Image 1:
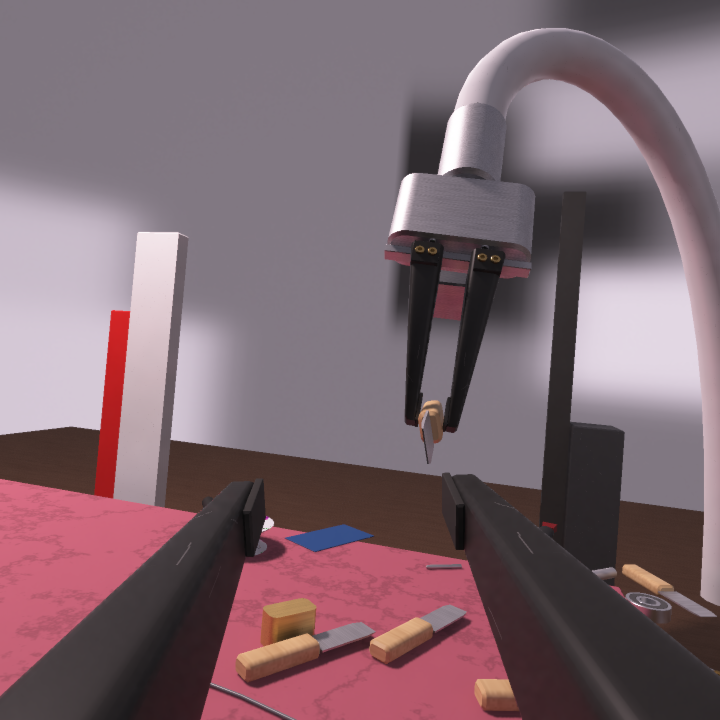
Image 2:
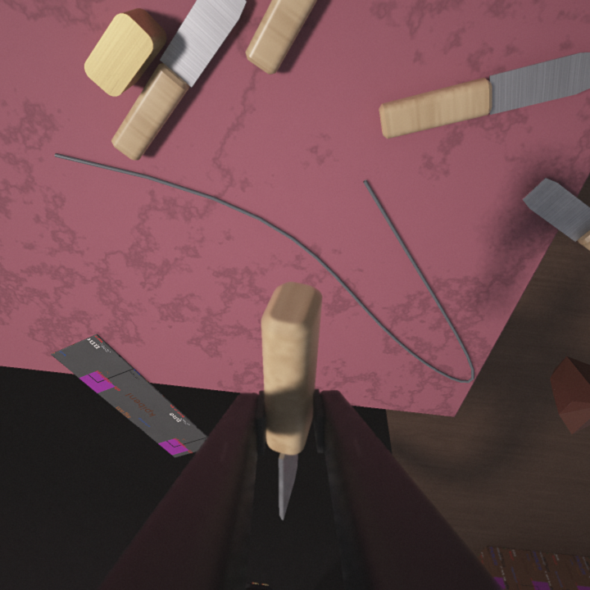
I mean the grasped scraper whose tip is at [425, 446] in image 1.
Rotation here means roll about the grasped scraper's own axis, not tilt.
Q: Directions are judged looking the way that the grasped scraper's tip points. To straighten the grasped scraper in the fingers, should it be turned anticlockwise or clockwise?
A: anticlockwise

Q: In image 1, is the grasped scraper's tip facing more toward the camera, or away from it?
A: toward

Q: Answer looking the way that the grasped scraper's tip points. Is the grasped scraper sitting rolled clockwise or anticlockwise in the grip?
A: clockwise
